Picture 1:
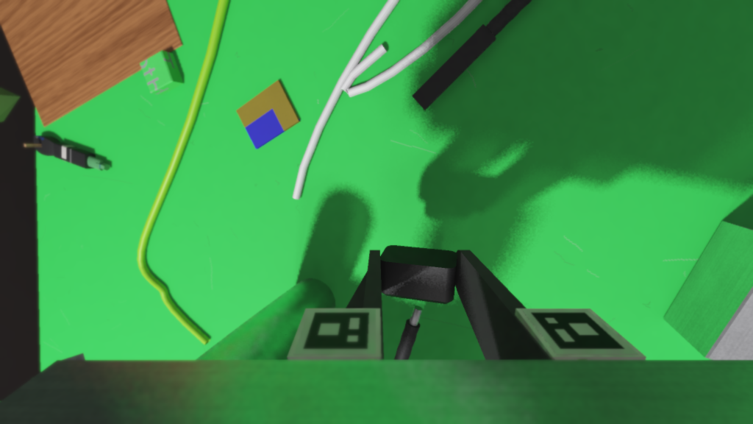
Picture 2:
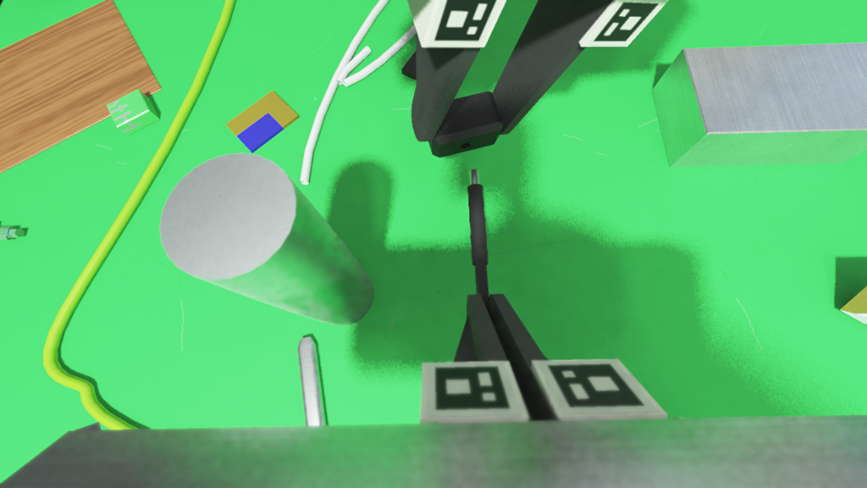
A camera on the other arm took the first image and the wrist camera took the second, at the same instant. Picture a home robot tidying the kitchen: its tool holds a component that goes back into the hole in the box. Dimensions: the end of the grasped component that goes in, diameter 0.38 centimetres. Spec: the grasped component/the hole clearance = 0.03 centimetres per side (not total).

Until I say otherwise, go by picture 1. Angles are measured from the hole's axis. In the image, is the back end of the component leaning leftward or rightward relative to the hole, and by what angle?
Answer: Leftward, 15°
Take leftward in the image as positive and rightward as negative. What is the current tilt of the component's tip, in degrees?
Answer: -15°
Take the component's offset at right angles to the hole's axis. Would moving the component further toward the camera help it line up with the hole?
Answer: Yes
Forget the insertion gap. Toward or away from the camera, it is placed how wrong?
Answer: Too far away from the camera
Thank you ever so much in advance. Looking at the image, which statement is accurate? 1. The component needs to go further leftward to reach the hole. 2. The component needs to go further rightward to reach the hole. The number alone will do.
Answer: 1
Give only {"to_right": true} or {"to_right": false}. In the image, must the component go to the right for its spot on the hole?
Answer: {"to_right": false}
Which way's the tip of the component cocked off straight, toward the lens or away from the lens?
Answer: Away
